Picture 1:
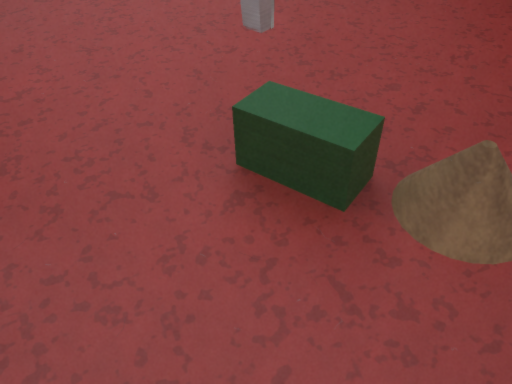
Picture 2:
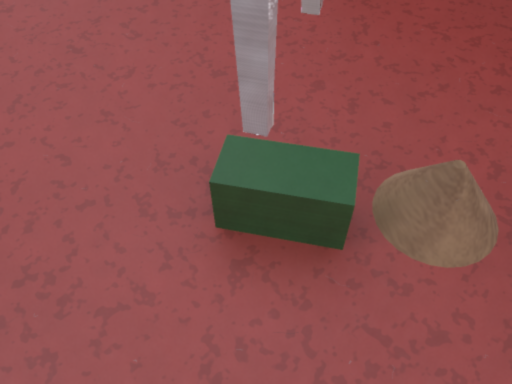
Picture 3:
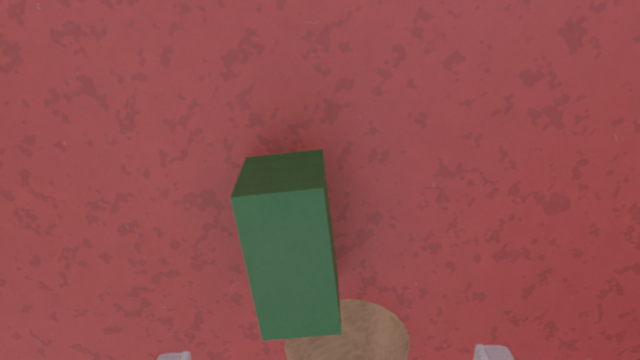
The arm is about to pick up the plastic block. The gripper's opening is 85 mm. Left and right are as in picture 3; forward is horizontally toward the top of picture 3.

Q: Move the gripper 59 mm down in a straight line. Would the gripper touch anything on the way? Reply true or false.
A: false
